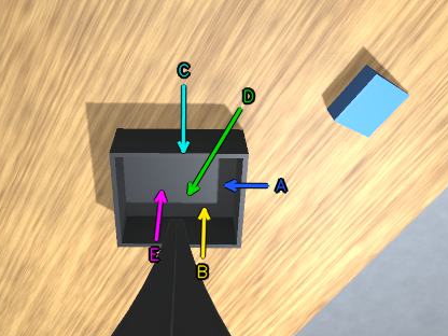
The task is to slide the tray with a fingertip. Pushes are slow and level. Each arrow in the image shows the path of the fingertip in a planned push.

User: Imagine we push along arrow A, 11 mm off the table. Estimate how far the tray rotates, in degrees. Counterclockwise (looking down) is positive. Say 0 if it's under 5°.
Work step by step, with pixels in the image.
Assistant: The push goes from (266, 185) to (226, 185).
In the image, it goes mostly left.
The center of mass is at (179, 185).
The push's line passes through the center of mass.
Pushing left, through the center of mass, slides it with almost no turn.
Answer: 0
